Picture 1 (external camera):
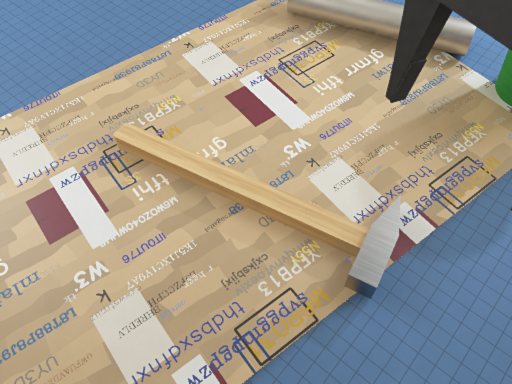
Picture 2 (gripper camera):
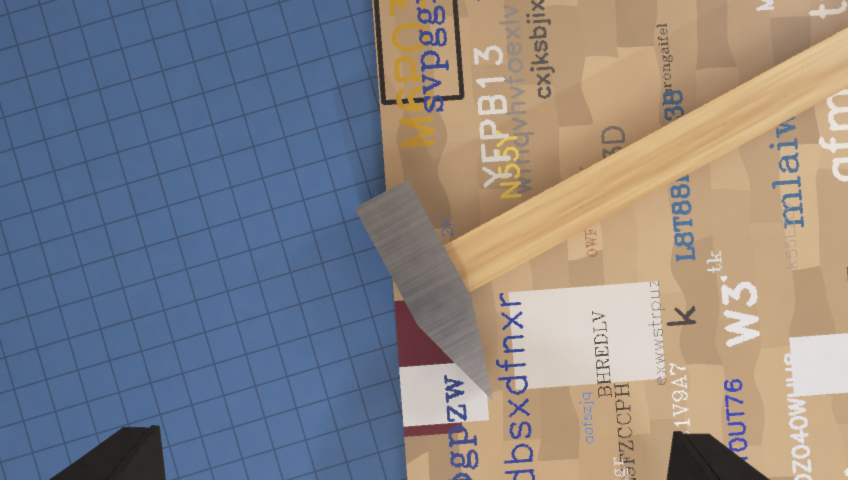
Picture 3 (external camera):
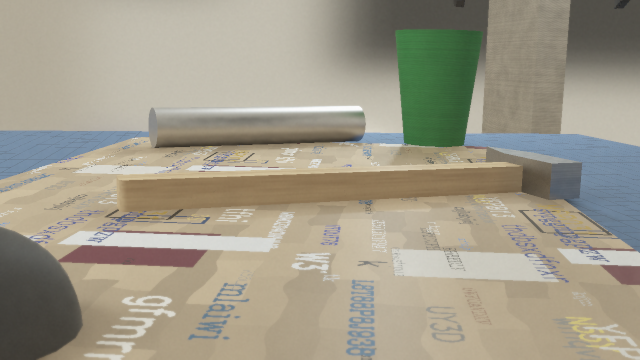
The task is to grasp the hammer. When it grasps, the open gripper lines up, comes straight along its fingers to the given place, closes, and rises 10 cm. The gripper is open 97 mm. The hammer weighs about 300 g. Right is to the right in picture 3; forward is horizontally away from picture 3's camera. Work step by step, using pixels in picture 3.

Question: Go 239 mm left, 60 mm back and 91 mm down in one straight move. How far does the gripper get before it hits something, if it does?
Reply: Path of the gripper's tip: [539, 4] to [157, 144]
Height above the table: 118 mm to 28 mm
Nothing is in the way.
Answer: All the way
